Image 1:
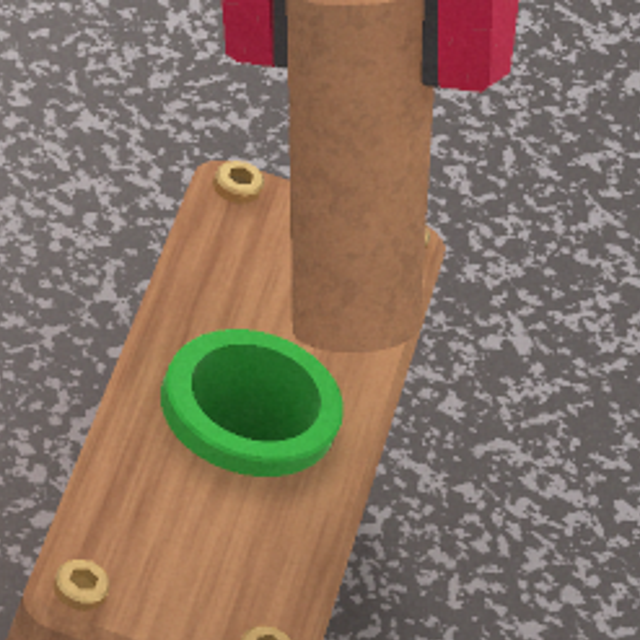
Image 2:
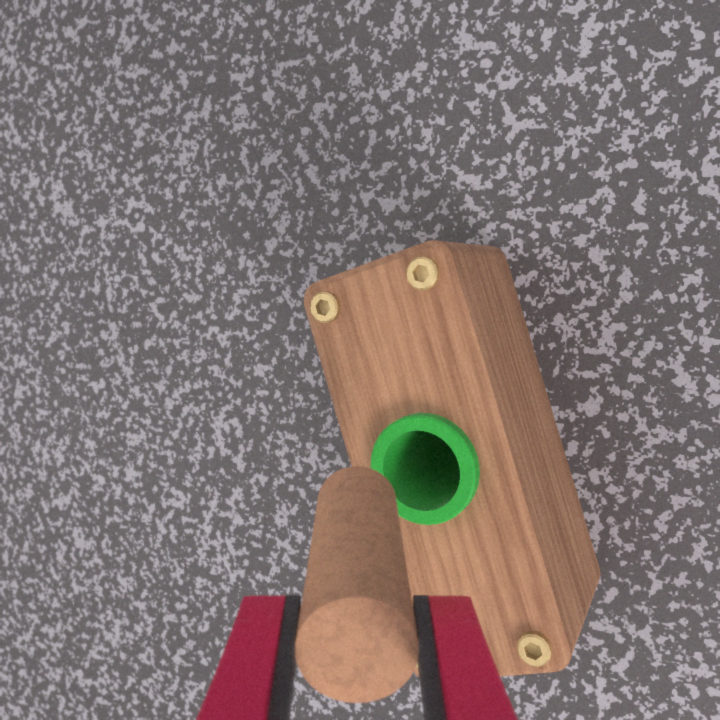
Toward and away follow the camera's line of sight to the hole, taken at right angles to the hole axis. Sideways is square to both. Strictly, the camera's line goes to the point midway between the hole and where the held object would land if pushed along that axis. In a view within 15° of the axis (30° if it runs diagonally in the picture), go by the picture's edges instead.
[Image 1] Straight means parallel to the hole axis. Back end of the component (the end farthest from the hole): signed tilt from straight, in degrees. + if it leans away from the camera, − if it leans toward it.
16°

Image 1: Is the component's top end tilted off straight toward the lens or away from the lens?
Away from the lens, 16 degrees.

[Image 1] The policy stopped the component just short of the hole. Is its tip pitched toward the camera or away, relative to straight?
Its tip is pitched toward the camera.

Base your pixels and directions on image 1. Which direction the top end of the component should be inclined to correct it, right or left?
It should be inclined to the right.

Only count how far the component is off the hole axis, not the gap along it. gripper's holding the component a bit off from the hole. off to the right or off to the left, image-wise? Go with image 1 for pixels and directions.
to the right
